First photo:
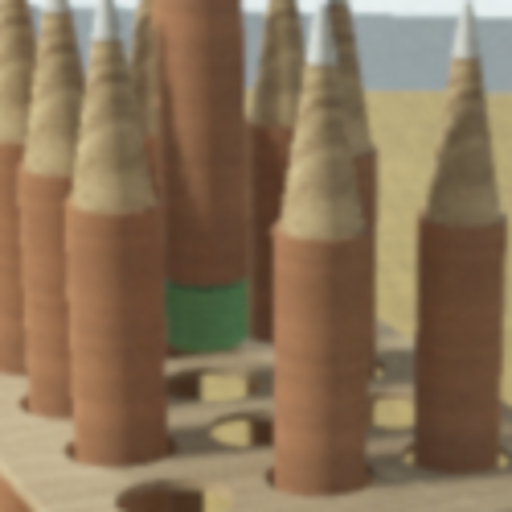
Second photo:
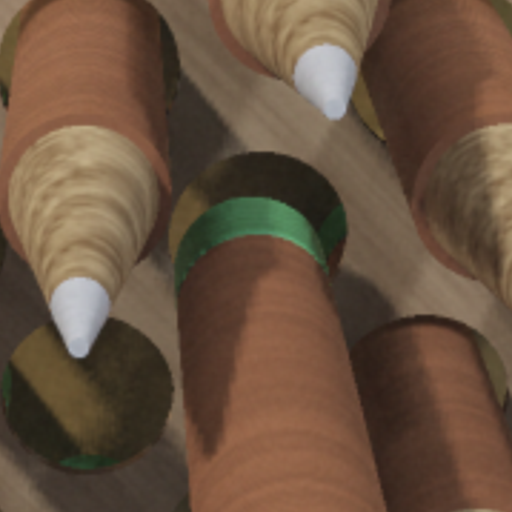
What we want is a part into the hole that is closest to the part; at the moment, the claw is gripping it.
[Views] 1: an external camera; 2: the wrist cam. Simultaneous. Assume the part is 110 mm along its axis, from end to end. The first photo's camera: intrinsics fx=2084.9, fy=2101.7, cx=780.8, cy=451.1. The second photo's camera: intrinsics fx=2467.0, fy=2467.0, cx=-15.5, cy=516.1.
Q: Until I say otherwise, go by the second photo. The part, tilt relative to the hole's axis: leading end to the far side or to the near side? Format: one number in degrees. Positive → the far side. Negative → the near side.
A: 0

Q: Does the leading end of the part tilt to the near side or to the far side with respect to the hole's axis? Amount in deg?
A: 0 degrees

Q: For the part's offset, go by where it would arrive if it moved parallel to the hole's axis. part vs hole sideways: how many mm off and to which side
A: 1 mm, left

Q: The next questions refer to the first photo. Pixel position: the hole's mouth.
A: (210, 383)

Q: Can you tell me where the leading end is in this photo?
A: (205, 341)

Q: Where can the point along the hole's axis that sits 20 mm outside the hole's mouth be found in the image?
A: (207, 262)

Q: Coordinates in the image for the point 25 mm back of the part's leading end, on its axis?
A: (202, 185)

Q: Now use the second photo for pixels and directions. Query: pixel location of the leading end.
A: (248, 265)

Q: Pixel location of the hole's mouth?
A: (258, 238)

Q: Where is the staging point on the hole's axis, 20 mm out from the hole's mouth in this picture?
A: (271, 315)

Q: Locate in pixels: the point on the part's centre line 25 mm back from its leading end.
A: (265, 371)

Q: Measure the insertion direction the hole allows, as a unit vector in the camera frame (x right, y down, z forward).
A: [0.05, -0.42, 0.91]

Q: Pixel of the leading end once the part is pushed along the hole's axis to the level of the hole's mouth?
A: (244, 237)

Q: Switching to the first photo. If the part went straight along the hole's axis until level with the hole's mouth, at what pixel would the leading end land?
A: (206, 386)
